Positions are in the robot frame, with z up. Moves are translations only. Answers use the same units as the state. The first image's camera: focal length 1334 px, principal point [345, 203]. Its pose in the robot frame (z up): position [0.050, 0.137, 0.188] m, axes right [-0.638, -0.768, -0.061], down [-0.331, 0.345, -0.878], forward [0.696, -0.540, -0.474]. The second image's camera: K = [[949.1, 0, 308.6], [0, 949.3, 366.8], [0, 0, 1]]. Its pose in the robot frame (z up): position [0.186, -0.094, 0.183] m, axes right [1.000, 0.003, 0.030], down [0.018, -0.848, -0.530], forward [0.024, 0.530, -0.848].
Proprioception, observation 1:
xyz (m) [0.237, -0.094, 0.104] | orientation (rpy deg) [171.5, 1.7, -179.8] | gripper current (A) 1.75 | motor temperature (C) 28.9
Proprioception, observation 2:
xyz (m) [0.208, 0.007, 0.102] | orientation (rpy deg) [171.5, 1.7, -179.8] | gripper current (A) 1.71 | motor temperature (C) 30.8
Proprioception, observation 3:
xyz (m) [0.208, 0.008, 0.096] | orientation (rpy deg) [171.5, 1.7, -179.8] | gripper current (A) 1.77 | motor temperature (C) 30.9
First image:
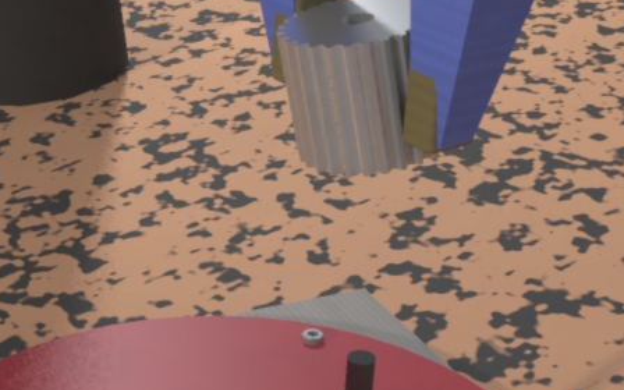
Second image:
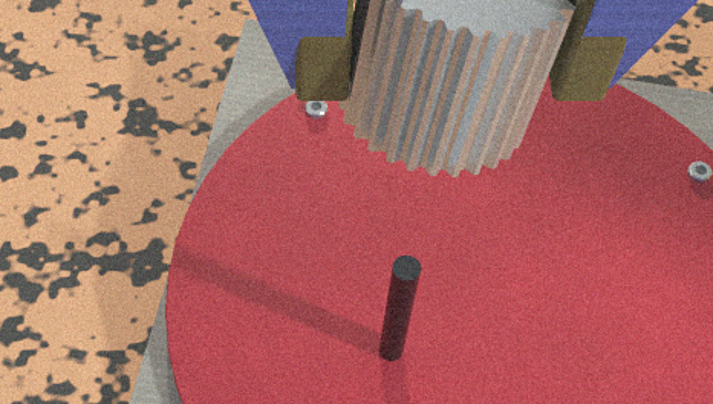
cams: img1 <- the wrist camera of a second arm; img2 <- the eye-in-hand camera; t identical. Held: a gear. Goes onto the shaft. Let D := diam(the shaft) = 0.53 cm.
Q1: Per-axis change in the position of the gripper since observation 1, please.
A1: [-0.029, 0.102, -0.008]

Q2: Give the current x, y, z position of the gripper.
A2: [0.208, 0.008, 0.096]

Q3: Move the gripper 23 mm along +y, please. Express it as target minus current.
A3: [0.000, 0.023, 0.000]

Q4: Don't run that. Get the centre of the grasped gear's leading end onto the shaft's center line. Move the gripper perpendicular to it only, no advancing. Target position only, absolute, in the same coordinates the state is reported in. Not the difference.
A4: [0.208, 0.007, 0.096]
